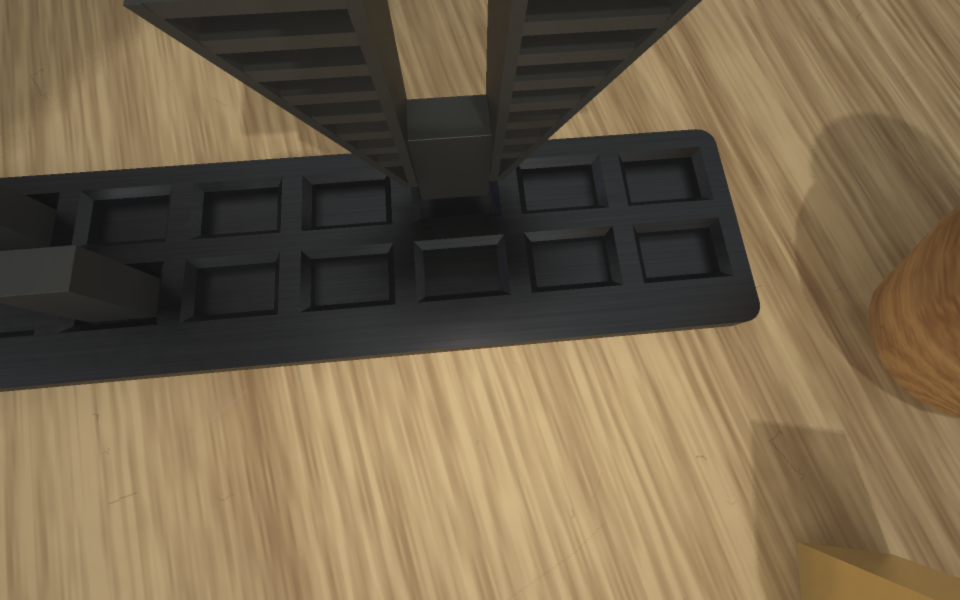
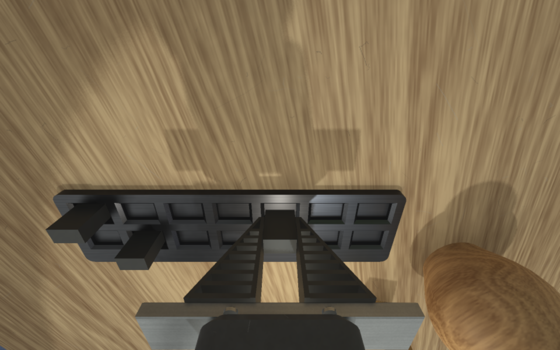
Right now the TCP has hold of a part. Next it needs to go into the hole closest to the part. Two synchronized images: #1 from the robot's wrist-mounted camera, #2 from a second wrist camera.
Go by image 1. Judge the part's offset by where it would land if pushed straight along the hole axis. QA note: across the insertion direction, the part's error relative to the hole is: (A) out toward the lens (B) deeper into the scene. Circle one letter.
B
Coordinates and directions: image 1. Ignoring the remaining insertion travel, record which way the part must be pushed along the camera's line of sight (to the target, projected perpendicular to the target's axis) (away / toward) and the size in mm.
Toward, 1.1 mm
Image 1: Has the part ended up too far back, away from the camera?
Yes
